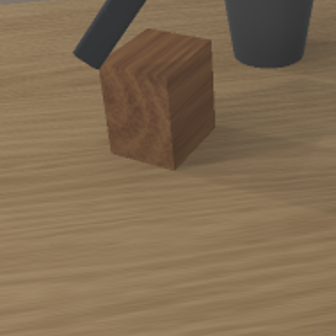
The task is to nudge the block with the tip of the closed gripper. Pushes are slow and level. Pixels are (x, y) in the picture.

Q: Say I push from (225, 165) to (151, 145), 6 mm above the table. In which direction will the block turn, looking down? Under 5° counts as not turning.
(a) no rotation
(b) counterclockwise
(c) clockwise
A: c
